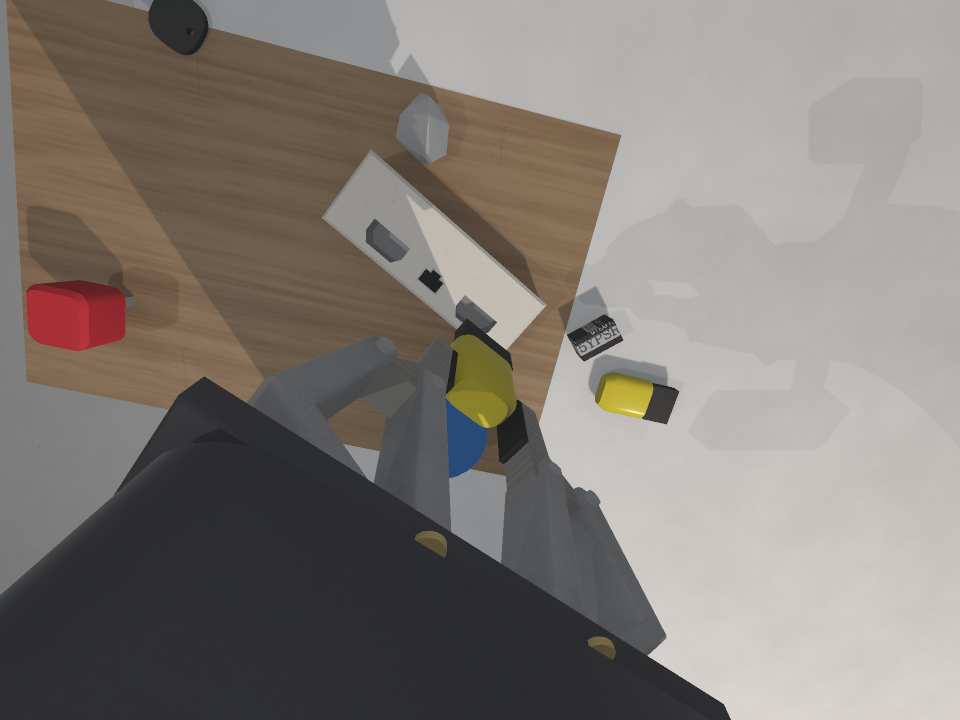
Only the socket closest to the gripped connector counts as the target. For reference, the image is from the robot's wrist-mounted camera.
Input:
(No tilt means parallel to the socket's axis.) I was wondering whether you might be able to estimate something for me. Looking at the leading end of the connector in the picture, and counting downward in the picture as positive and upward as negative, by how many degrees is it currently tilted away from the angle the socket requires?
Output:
-8°

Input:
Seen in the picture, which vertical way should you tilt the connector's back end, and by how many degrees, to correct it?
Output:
Up, 8°

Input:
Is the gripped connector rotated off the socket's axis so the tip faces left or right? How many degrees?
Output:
1° right

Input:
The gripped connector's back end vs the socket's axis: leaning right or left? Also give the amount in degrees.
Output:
1° left
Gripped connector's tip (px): [479, 346]
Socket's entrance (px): [473, 317]
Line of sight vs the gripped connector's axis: 22°
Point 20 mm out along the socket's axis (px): [473, 323]
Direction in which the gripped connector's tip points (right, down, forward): [0.00, -0.40, 0.92]

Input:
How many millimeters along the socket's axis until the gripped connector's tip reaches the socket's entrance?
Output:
Can't tell exactly when looking along the axis: probably 52 to 77 mm. A look from the side would help.
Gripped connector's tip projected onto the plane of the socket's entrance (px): [477, 318]
